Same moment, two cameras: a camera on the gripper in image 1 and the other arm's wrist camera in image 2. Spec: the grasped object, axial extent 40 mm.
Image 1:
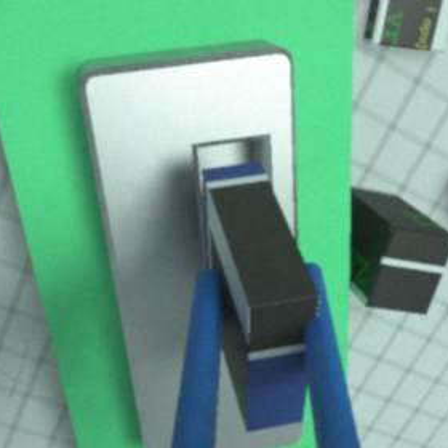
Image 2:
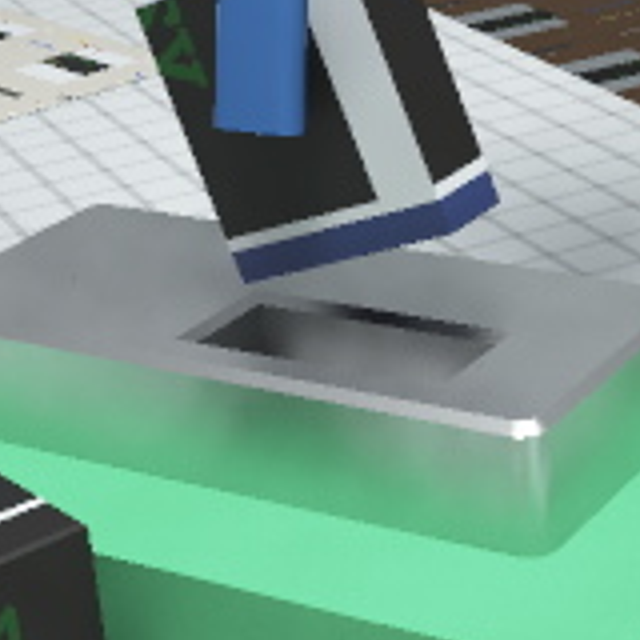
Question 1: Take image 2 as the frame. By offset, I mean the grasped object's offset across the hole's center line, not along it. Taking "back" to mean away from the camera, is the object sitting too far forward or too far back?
too far back

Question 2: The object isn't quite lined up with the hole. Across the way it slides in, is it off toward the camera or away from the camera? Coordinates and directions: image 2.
away

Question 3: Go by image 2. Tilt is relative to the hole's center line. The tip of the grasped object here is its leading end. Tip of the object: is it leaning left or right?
Right.

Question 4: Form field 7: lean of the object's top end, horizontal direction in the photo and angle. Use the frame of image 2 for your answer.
Left, 15°

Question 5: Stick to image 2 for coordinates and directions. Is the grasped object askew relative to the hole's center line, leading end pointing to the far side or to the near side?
near side

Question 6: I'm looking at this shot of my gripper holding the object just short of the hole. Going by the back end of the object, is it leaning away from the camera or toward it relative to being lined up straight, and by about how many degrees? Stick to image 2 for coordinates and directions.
Away from the camera, 12°

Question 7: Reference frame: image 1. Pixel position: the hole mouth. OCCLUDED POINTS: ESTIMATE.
(238, 229)

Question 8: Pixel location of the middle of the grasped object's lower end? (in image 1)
(231, 236)

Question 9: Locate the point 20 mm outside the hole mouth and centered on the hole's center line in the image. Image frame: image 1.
(258, 259)

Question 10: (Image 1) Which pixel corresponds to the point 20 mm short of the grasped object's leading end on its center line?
(253, 297)

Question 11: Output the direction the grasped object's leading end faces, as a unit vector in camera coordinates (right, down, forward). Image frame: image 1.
[-0.22, -0.76, 0.61]

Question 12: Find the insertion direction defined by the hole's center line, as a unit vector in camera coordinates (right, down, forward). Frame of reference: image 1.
[-0.20, -0.52, 0.83]

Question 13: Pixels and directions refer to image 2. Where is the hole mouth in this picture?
(342, 335)

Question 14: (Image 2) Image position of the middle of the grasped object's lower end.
(370, 244)

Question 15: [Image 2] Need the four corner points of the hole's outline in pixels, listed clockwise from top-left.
(189, 336), (257, 294), (497, 335), (436, 381)

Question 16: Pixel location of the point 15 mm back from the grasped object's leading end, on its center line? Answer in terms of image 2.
(330, 141)

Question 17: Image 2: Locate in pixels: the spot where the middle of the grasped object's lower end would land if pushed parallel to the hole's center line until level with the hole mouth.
(378, 327)

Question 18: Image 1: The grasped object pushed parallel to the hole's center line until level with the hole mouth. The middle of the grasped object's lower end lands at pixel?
(220, 219)
